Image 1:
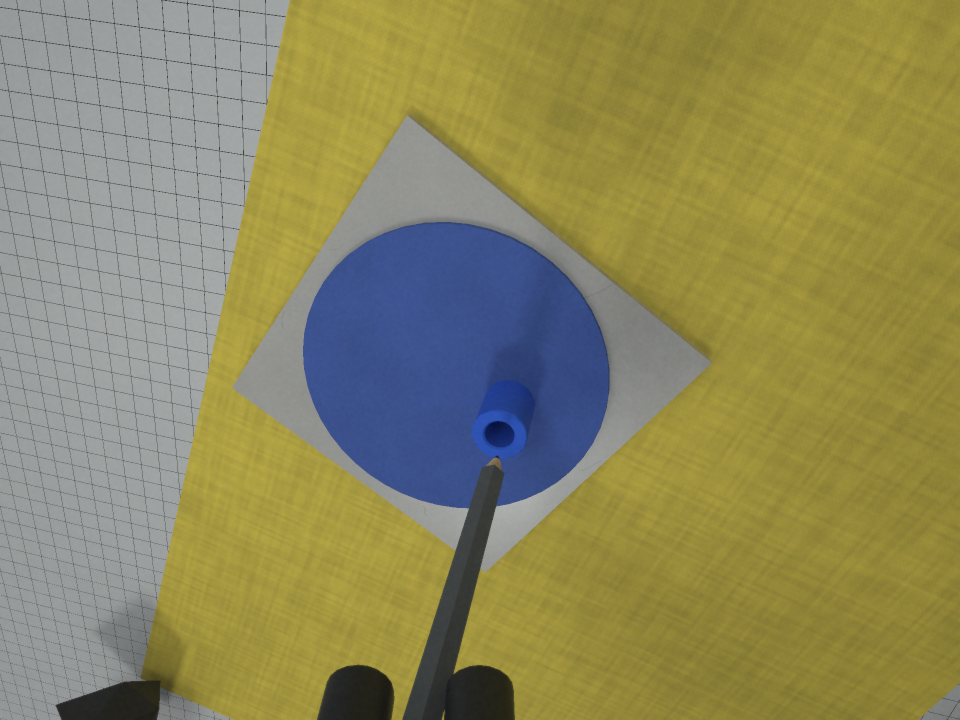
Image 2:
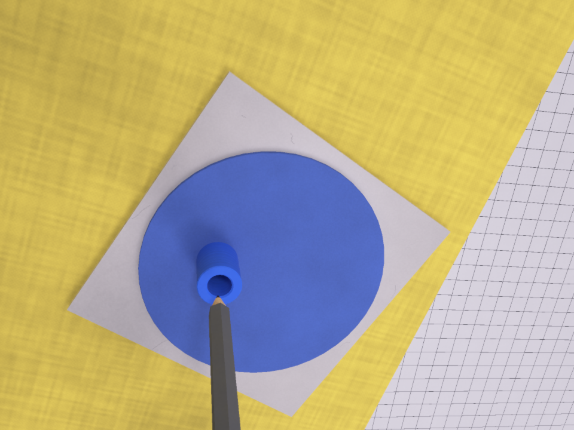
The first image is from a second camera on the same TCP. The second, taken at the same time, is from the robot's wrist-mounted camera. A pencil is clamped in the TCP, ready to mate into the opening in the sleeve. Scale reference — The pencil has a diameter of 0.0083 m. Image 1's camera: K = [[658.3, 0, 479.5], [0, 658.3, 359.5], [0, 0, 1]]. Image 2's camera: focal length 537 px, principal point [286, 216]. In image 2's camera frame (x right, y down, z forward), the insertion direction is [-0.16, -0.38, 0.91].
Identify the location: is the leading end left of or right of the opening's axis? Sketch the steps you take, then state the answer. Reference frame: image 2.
Leading end at [217, 296], opening at [219, 286]
Gap along the axis ≈ 10.5 mm
Pushed straight in, it lands at [216, 283]
Its miss has a component of 2.5 px left
Scale that way ≈ 2.42 px/mm
Offset = 2.5 / 2.42 = 1.0 mm
Answer: left
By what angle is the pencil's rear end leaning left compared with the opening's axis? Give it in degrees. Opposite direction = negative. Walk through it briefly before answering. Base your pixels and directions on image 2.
Leading end at [217, 296]
50 mm back along its center line: [223, 379]
If it were straight, that would be at [224, 378]
The difference has a component of 1.5 px left
At about 3.22 px/mm, that's 1.5 / 3.22 = 0.5 mm
Its rear end leans asin(0.5 / 50) = 1° that way, so its leading end points right
Answer: 1
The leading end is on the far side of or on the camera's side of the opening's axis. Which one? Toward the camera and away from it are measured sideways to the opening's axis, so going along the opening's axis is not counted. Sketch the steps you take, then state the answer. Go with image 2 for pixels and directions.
Image 2: leading end at [217, 296], opening at [219, 286]
Image 1: leading end at [497, 456], opening at [499, 435]
Let g be the gap along the axis, d the offset away from image 2's camera, and s the offset to the right in image 2
s ≈ -1.0 mm
In image 2 it looks 3.8 mm out along the axis: 0.5 g + 0.87 d = 3.8
In image 1 it looks 6.6 mm out along the axis: 0.52 g - 0.82 d + 0.23 s = 6.6
Solving: g = 10.5 mm, d = -1.7 mm
Answer: camera's side
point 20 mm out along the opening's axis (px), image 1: [489, 467]
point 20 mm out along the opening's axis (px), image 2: [221, 312]
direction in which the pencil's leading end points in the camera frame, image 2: [-0.15, -0.39, 0.91]
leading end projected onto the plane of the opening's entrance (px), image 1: [502, 439]
